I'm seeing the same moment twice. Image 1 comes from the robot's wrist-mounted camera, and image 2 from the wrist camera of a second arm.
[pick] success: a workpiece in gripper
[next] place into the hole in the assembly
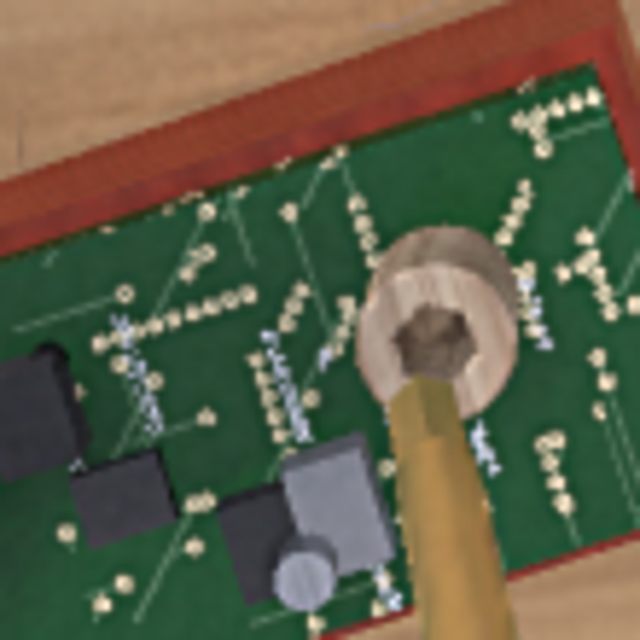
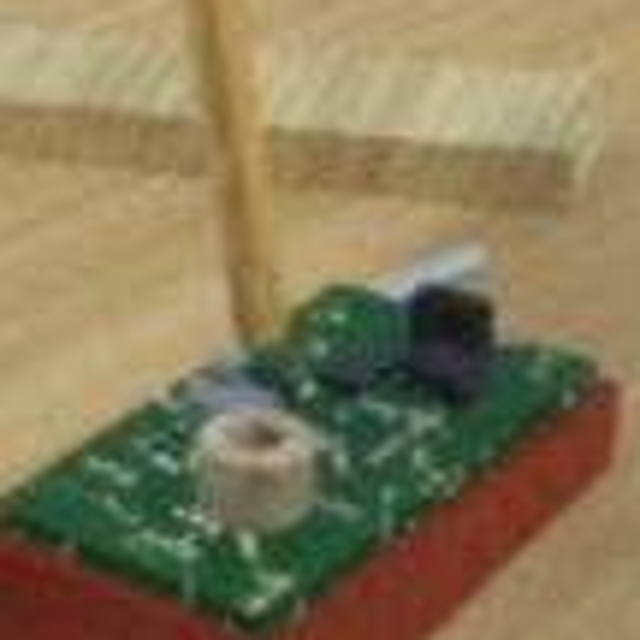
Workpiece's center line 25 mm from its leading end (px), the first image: (462, 598)
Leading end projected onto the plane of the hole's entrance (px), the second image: (259, 439)
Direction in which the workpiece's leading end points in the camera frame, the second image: [0.21, 0.71, 0.67]
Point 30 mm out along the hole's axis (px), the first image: (395, 549)
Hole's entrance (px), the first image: (435, 346)
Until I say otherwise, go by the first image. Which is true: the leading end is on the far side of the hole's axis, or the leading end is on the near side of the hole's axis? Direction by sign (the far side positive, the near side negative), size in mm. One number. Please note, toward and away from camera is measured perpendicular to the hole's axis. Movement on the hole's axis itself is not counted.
-0.9
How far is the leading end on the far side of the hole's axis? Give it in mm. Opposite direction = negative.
-0.9
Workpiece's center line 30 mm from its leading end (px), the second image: (222, 69)
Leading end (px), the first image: (422, 410)
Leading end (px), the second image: (263, 335)
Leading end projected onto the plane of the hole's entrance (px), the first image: (437, 335)
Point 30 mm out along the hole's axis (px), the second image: (266, 171)
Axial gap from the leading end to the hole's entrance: 12.4 mm
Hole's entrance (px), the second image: (255, 435)
